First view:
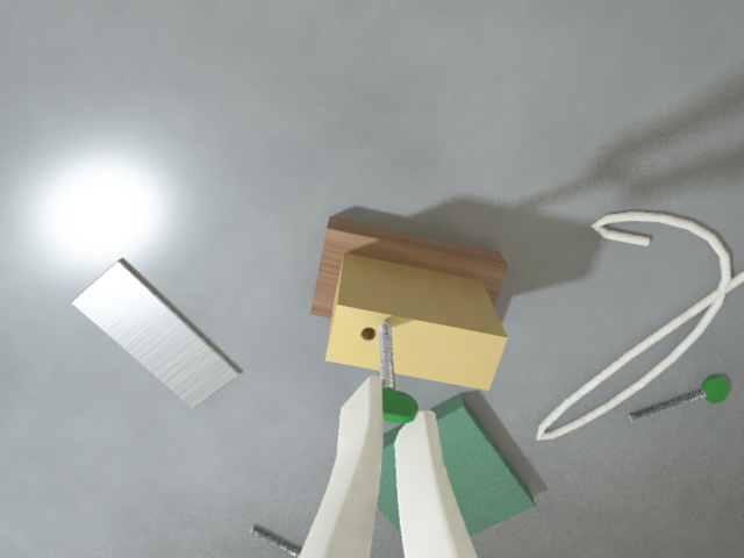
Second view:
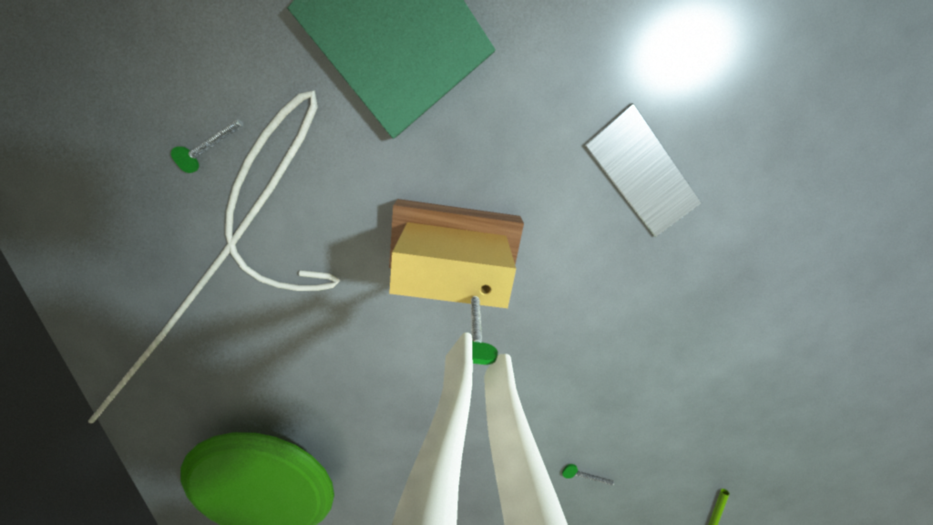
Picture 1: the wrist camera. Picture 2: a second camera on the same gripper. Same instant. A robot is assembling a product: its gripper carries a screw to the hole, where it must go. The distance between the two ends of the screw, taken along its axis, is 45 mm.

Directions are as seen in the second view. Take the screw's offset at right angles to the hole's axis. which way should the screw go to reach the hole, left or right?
right
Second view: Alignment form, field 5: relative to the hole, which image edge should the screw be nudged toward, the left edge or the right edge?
Right edge
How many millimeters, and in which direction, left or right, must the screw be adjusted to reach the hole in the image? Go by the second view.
5.1 mm, right
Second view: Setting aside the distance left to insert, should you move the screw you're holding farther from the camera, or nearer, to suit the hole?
Nearer
